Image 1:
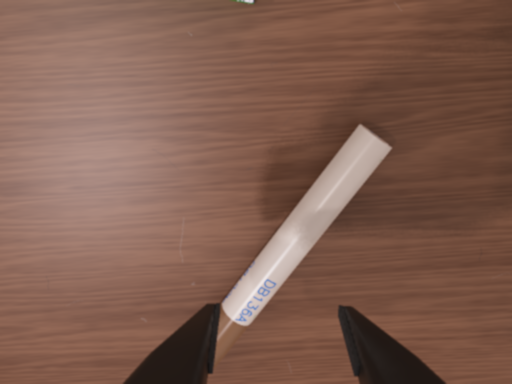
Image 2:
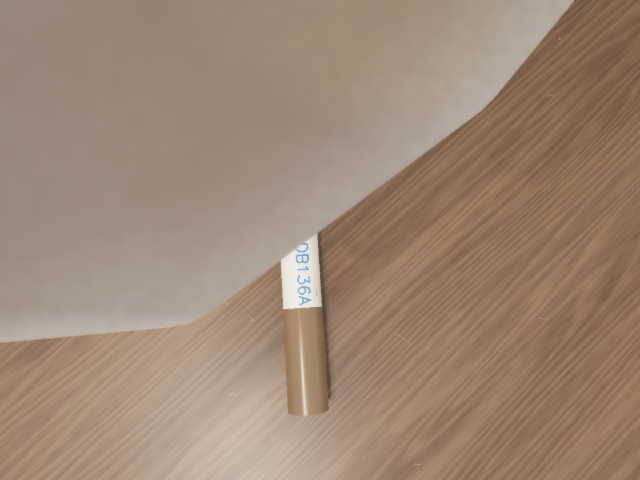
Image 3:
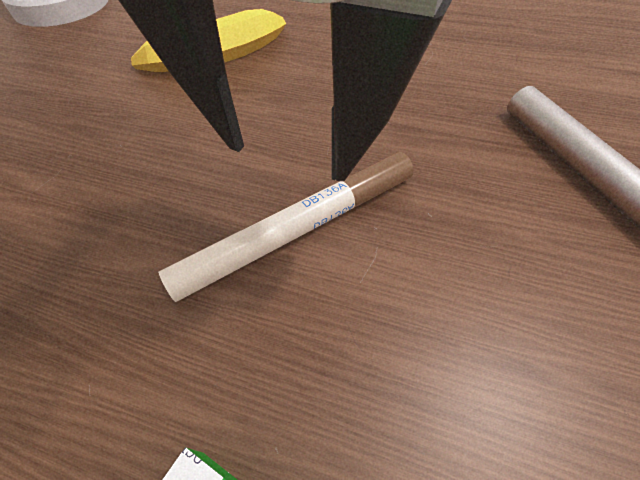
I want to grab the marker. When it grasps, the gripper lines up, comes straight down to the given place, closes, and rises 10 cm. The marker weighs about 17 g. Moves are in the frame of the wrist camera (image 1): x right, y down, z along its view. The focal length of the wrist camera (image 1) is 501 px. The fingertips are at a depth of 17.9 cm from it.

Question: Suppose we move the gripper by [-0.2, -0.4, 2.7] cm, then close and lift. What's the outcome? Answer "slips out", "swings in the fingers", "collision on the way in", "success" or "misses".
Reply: misses

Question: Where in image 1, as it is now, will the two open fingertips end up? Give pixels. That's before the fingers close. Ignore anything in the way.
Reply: [220, 284] and [322, 286]
